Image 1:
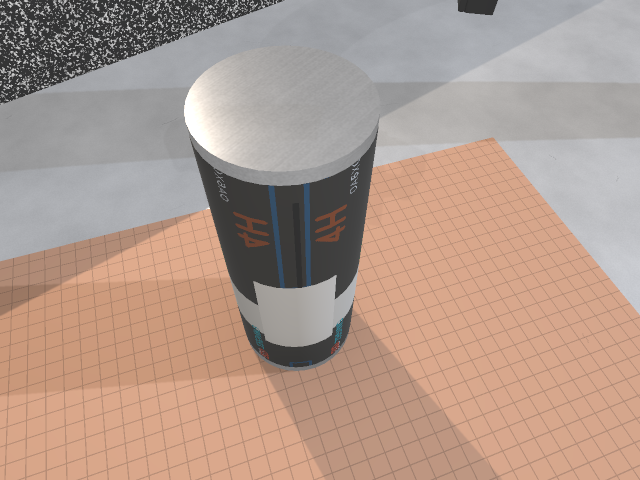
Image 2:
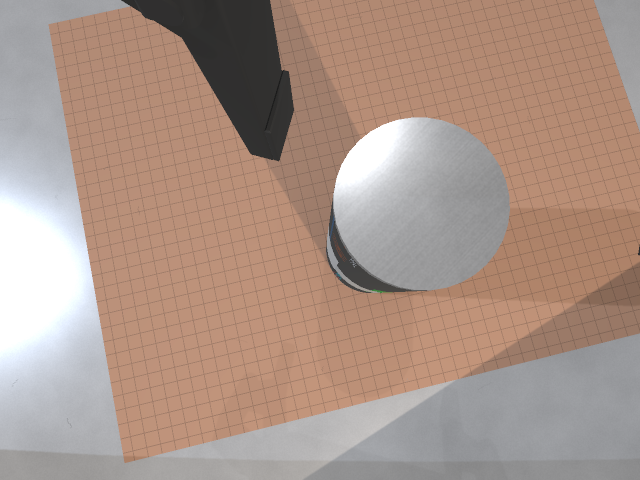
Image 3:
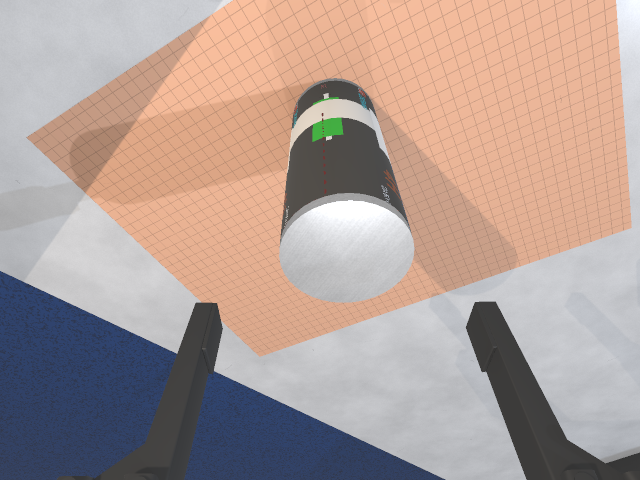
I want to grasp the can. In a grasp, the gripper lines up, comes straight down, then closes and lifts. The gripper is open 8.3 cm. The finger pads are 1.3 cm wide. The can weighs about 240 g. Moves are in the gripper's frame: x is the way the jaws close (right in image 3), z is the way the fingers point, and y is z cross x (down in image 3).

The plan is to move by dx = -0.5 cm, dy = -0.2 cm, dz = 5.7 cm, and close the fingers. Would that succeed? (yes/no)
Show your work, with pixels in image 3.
Open fingertips: [230, 211] and [420, 211]
Their height above the table: 10.8 cm
Way in: clear.
The fingers overlap it by 2.6 cm from their tips.
Width at the pads: 5.3 cm
Once gripped, the pads press on it head-on.
Weight: about 240 g
Center of mass: [338, 171], 0.4 cm horizontally from the middle of where it's gripped
The pads can hold that.
Answer: yes

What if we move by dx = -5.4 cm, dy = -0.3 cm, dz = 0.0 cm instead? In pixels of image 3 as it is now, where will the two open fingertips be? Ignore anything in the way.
[50, 309] and [306, 308]

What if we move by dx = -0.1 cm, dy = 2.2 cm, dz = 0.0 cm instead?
[227, 355] and [453, 354]
